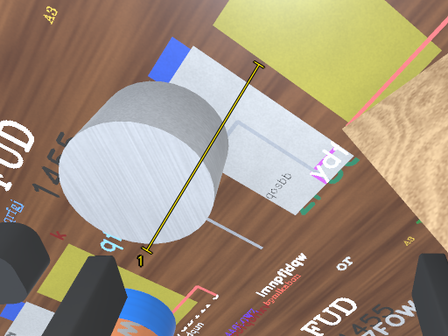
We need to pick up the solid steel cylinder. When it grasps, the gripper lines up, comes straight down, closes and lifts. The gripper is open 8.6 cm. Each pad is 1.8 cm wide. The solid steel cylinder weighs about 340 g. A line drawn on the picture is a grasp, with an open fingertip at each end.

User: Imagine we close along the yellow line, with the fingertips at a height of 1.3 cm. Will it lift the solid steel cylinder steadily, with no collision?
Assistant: Yes
